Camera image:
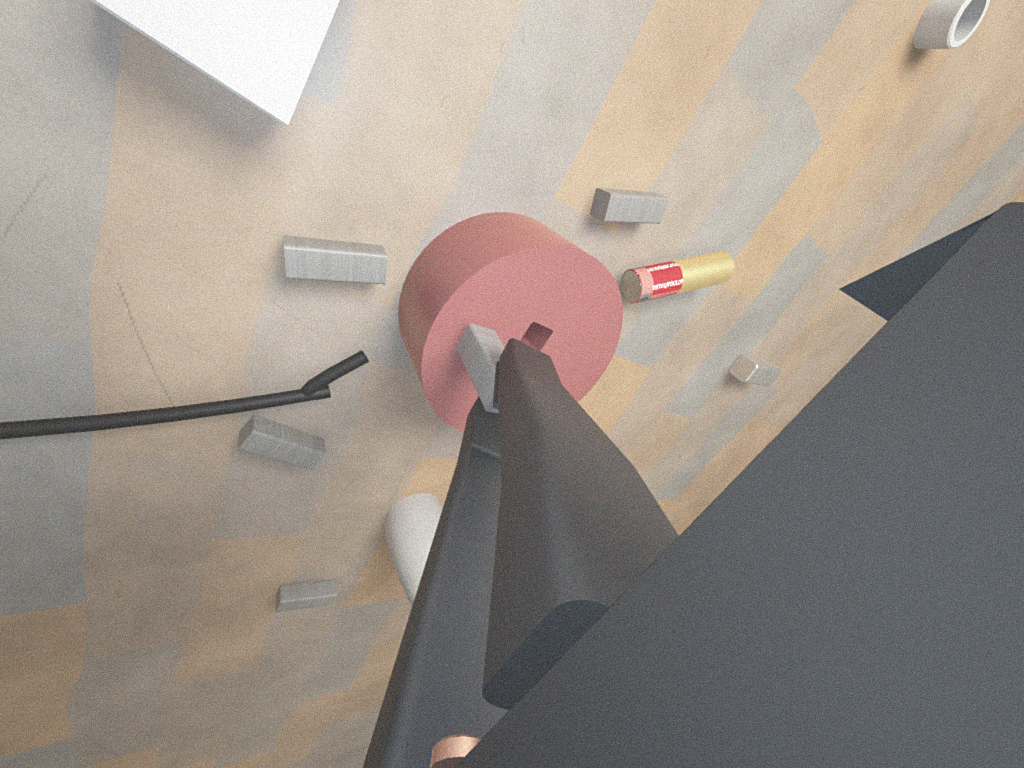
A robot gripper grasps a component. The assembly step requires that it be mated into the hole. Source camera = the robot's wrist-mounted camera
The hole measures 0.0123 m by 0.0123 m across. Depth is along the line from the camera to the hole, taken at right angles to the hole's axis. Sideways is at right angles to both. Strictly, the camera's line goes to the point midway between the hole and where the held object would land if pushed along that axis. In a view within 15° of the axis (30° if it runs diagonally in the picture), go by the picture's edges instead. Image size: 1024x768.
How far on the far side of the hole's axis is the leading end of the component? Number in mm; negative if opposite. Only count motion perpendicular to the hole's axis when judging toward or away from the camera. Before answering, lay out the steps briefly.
Tip at [475, 339], hole at [535, 338]
Gap along the axis ≈ 1.7 mm
Pushed straight in, it lands at [474, 337]
Its miss has a component of 38.8 px to the near side
Scale that way ≈ 1.97 px/mm
Offset = 38.8 / 1.97 = 19.7 mm
So: -19.7

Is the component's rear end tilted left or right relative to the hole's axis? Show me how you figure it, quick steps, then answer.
Tip at [475, 339]
20 mm back along its center line: [493, 373]
If it were straight, that would be at [495, 369]
The difference has a component of 4.0 px left
At about 2.92 px/mm, that's 4.0 / 2.92 = 1.4 mm
Its rear end leans asin(1.4 / 20) = 4° that way, so its tip points right
So: Left

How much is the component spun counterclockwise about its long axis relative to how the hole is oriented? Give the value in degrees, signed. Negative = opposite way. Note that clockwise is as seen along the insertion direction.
4

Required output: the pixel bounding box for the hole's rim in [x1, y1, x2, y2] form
[516, 320, 554, 354]

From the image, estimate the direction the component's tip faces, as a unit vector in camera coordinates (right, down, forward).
[-0.37, -0.65, 0.66]
